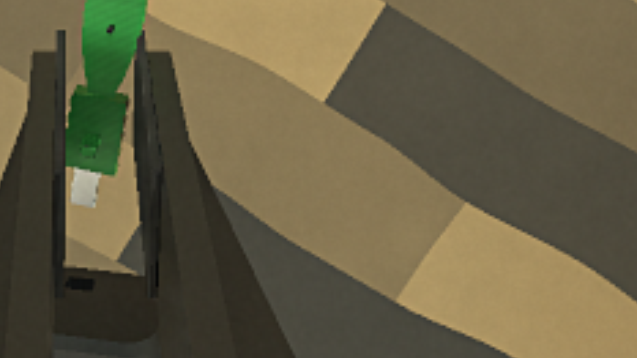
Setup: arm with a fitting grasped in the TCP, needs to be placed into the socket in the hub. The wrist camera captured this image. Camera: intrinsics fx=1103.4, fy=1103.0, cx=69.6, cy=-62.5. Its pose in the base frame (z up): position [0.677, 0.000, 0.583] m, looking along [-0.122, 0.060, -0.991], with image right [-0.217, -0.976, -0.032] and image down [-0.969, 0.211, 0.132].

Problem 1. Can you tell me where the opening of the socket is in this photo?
(80, 283)
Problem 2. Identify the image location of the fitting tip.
(83, 201)
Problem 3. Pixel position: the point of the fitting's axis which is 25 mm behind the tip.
(110, 41)
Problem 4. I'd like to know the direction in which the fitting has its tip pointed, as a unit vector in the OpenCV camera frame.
[-0.15, 0.96, 0.23]
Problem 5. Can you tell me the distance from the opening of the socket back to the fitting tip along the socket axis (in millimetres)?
12 mm
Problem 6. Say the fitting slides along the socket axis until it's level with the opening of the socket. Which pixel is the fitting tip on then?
(81, 270)
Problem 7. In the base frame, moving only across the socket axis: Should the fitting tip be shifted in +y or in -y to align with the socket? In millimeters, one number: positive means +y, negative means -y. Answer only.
0
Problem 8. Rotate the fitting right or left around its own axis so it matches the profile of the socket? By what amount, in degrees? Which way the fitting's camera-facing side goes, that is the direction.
Hard to tell from this view: somewhere between 37.0 degrees left and 6.0 degrees right. I'd look again from closer, or from another side.
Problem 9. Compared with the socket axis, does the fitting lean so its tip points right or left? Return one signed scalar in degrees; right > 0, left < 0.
-7.4
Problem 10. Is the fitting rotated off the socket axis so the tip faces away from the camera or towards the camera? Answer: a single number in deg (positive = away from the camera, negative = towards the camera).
-3.8
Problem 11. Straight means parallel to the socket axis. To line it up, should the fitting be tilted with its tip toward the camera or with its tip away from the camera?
Tilt it 3.8° with its tip away from the camera.
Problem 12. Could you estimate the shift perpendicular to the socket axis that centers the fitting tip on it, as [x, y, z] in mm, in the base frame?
[-0.5, 0.2, 3.4]
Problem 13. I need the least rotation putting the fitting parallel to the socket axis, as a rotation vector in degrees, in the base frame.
[-2, -3, 7]
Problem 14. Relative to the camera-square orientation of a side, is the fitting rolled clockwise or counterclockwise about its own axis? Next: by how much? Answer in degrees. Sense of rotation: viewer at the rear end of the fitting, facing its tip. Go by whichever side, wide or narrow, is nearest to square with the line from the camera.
Unclear from this view: somewhere between 21.0 degrees clockwise and 22.0 degrees counterclockwise. A closer look or another angle would help.
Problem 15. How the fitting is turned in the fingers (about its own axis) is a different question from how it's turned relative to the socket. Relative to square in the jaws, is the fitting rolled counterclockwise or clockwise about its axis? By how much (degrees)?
Unclear from this view: probably between 30.0 degrees clockwise and 13.0 degrees counterclockwise. A closer look or another angle would help.
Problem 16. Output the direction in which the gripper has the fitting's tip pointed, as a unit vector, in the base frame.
[-0.93, 0.36, -0.10]
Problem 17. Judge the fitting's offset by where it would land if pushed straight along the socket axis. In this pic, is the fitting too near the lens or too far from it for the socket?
Too far
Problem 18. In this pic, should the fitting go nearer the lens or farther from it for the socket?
Nearer
